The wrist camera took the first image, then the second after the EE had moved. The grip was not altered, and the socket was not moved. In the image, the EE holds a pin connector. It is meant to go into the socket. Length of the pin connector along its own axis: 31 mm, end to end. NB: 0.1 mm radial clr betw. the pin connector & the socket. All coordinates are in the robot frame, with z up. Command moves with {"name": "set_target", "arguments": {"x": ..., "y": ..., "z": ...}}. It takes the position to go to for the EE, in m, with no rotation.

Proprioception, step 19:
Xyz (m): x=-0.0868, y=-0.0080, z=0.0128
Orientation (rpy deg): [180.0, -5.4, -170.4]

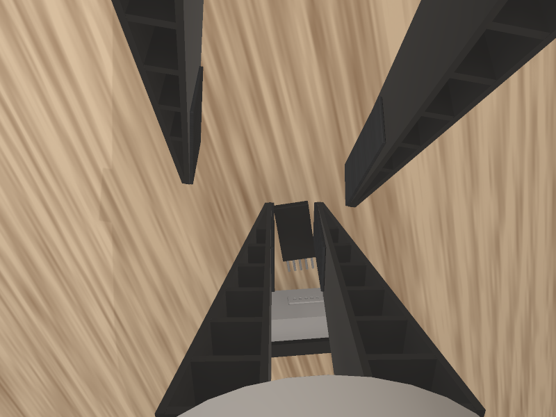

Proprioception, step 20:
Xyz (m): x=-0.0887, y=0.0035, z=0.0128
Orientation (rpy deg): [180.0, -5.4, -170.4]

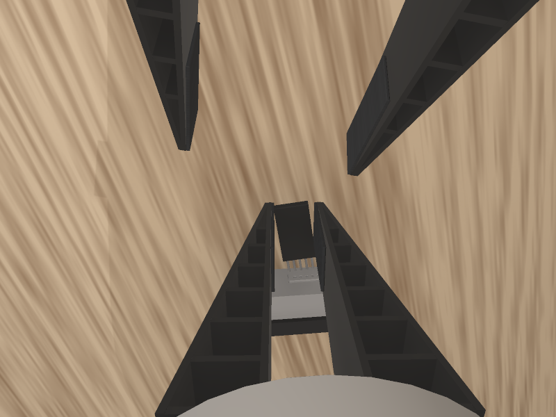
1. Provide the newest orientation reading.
[180.0, -5.4, -170.4]
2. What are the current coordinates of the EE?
x=-0.0887, y=0.0035, z=0.0128
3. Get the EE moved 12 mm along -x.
{"name": "set_target", "arguments": {"x": -0.1007, "y": 0.0035, "z": 0.0128}}
